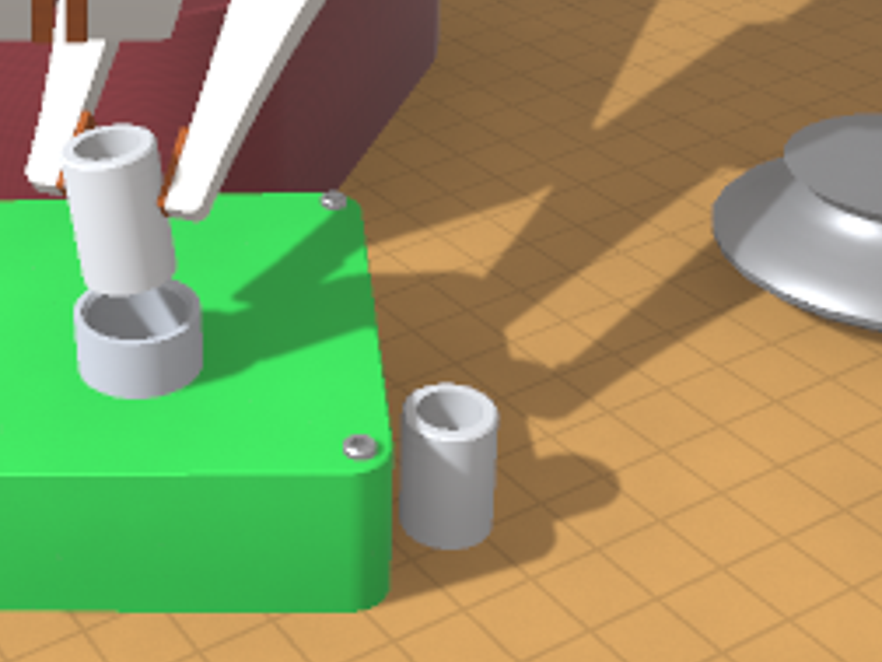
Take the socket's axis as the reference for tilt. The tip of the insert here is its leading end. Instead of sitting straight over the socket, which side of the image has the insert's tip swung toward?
Right
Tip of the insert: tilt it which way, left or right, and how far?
5° to the left
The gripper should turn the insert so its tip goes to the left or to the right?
So the tip goes to the left.
